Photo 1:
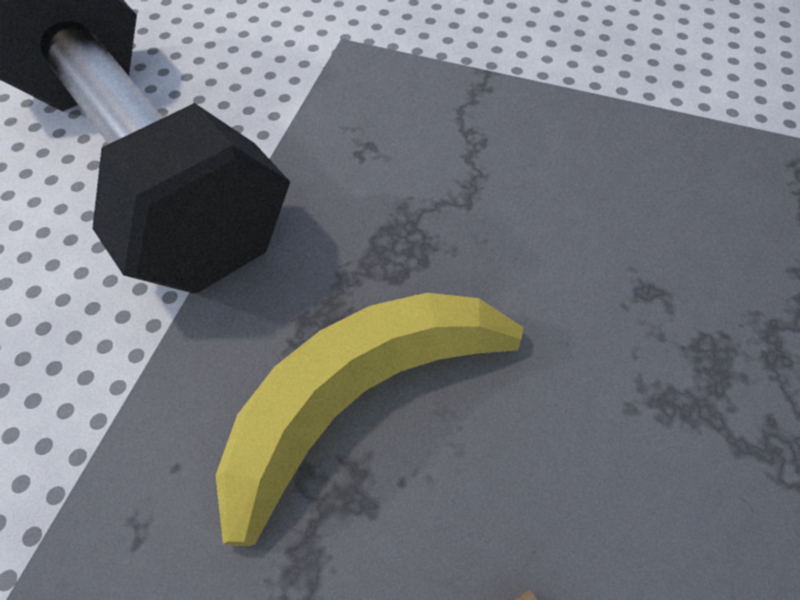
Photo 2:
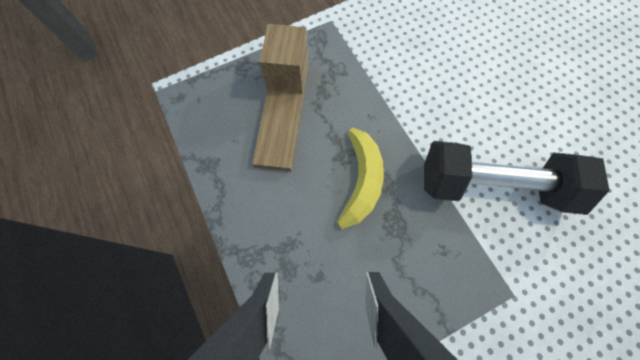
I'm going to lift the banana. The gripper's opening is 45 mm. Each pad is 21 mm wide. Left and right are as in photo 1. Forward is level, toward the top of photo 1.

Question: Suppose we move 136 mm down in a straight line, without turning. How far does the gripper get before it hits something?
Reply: All the way
